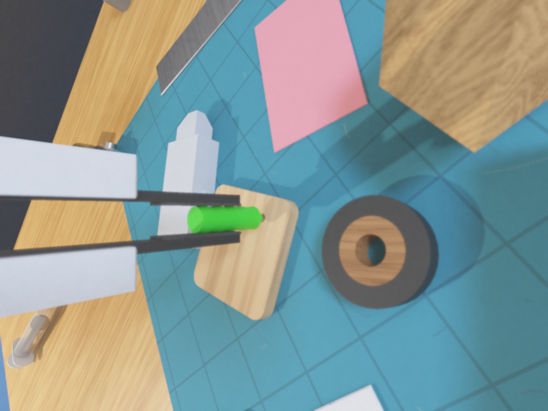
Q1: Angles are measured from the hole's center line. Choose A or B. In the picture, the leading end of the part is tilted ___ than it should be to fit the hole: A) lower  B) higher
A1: B
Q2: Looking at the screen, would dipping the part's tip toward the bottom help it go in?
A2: Yes
